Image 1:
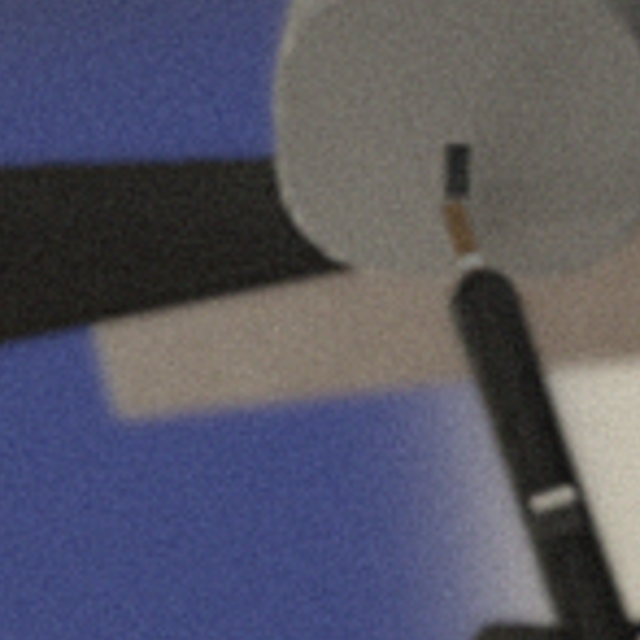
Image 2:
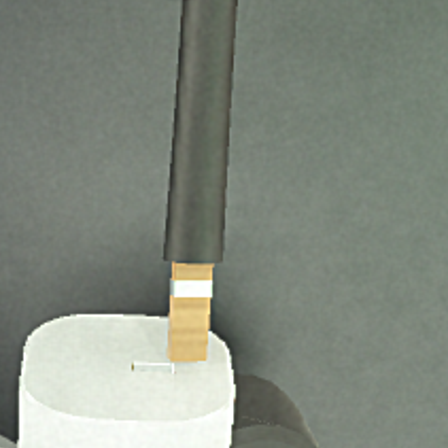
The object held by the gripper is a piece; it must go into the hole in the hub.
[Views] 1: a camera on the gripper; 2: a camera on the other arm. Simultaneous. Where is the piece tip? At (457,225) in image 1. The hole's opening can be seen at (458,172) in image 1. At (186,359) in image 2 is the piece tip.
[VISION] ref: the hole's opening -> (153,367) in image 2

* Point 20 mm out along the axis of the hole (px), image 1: (439,348)
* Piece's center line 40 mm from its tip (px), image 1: (592,620)
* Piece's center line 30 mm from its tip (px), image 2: (206,46)
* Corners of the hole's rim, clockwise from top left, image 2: (133,362), (172,364), (173,371), (133,370)
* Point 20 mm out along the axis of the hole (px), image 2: (166,173)
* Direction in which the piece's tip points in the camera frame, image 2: [-0.04, 0.97, 0.25]
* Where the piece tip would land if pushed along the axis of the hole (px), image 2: (185,368)
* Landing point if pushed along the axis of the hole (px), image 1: (458,217)

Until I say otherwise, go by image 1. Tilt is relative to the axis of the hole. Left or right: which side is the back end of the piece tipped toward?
Right

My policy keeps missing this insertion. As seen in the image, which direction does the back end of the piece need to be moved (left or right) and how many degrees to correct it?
Left, 13 degrees

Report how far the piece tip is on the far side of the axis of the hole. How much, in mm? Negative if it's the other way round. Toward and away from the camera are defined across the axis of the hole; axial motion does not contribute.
3.2

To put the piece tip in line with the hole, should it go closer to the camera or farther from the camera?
Closer

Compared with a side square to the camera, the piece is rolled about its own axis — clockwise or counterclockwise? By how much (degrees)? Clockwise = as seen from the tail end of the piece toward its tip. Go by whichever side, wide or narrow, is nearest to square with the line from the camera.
Clockwise, 2 deg

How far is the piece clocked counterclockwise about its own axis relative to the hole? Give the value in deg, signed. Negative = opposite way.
14

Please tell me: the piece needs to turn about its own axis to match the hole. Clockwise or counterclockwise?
Clockwise

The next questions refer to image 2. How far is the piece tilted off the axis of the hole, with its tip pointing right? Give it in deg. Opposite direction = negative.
1
